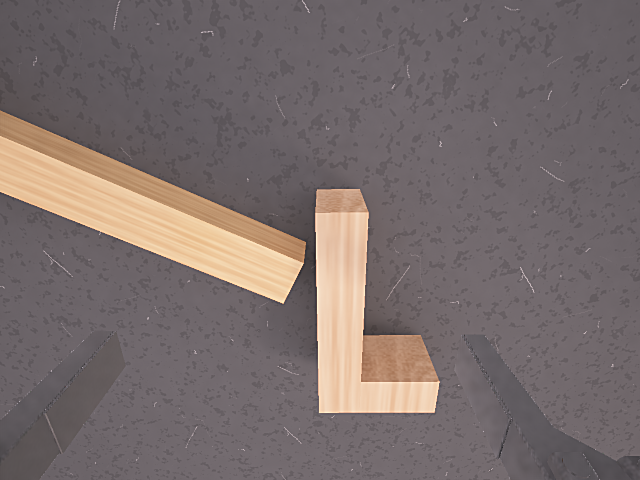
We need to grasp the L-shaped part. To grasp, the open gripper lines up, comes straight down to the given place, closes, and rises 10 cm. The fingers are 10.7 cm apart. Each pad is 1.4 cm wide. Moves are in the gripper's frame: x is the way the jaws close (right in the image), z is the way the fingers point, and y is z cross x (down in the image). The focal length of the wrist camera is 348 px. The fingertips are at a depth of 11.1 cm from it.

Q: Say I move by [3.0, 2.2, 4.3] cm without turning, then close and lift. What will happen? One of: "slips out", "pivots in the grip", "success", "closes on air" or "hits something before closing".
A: success

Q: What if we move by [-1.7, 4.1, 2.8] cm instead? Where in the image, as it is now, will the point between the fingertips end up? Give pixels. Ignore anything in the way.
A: [258, 381]

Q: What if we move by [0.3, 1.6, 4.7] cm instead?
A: [304, 309]

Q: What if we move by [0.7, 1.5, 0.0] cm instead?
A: [312, 386]

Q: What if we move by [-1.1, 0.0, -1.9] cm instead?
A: [240, 398]
